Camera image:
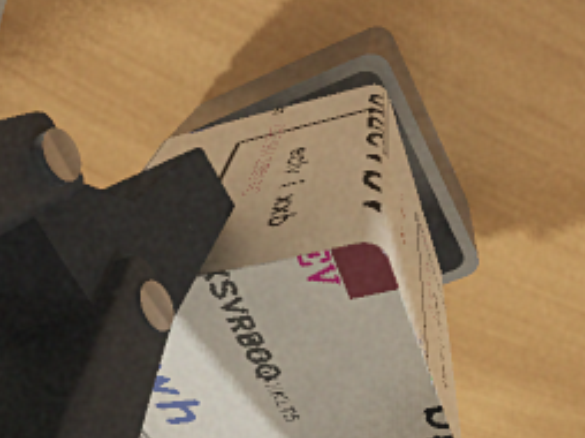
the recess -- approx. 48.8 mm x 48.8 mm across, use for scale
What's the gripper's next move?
Tilt the held piece's back end 2 degrees to the left and 2 degrees toward the viewer, pivoting on its leading end. Roll it 9 degrees anticlockwise, as seen from its back end. Move the held piece 3 mm to the right. Then slide it straight in.
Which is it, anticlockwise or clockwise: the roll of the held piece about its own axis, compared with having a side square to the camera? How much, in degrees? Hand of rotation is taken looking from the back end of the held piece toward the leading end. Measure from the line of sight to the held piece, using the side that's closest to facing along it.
30 degrees anticlockwise
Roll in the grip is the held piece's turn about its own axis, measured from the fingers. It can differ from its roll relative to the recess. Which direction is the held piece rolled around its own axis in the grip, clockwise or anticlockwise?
clockwise
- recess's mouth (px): [317, 214]
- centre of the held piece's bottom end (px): [303, 216]
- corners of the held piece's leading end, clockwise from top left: [156, 141], [384, 81], [443, 281], [242, 321]
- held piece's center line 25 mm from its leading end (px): [287, 291]
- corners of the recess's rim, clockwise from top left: [165, 157], [374, 65], [468, 264], [274, 330]
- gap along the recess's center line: 3 mm
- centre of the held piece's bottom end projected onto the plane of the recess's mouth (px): [305, 210]
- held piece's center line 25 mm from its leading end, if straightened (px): [282, 286]
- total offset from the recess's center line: 3 mm
